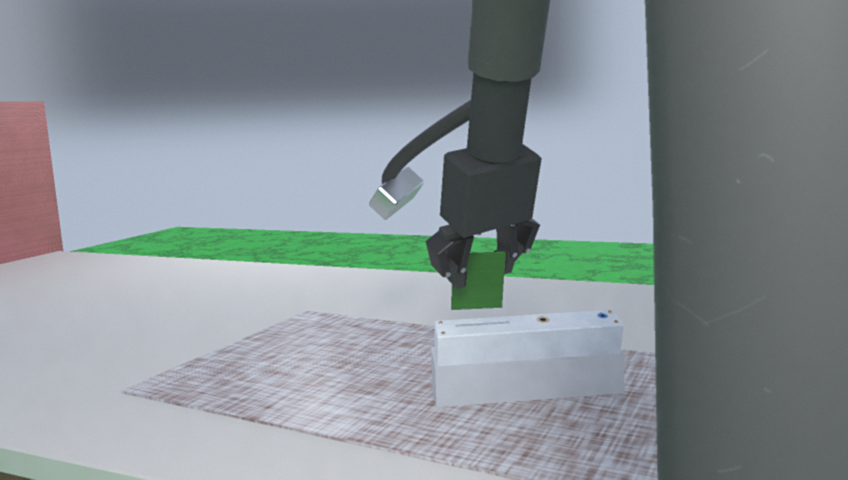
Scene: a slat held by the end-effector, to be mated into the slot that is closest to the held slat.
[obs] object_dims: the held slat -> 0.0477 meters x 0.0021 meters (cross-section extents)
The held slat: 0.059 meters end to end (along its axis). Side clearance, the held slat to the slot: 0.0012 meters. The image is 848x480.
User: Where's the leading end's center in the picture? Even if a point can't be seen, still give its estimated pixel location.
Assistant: [476, 308]

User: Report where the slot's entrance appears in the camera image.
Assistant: [482, 323]

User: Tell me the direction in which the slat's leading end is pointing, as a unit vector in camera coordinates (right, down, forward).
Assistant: [0.00, 0.88, 0.48]

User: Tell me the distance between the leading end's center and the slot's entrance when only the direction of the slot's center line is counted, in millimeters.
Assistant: 14.8 mm

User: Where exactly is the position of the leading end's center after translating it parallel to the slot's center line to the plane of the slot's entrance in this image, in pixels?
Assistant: [476, 322]

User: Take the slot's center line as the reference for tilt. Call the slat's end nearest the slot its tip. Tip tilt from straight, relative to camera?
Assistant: 3.5° away from the camera.

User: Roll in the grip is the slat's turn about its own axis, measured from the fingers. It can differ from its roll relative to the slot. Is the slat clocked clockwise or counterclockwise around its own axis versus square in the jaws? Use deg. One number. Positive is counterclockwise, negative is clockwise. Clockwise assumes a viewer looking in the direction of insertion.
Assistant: -24.7
